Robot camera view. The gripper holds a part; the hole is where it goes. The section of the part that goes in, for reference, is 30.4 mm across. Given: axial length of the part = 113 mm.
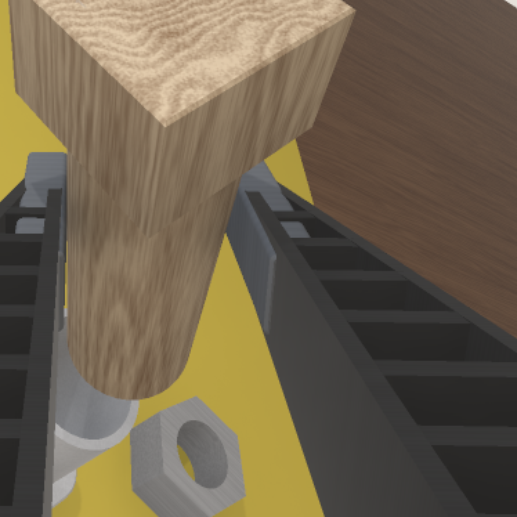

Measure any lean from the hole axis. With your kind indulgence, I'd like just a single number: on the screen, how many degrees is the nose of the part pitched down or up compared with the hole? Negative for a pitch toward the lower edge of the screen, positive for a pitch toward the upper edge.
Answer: -17°
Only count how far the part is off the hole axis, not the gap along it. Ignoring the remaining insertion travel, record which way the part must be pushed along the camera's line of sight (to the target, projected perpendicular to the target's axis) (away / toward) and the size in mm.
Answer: Toward, 6.0 mm
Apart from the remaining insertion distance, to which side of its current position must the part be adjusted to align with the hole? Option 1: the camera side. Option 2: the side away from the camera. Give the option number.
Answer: 1
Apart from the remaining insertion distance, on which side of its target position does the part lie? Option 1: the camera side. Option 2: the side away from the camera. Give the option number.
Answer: 2
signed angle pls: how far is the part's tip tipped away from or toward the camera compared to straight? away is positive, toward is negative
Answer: +28°
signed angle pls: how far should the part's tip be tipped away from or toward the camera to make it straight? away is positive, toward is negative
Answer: -28°
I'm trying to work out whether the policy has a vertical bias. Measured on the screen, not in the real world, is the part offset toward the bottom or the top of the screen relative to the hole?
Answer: Top
